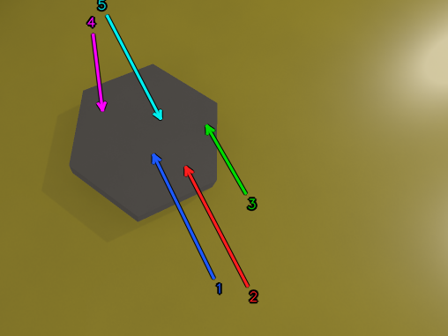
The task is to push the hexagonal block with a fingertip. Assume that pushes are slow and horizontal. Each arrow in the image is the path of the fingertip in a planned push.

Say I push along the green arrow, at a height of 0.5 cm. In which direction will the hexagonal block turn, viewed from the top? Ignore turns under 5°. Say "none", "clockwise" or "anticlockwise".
anticlockwise
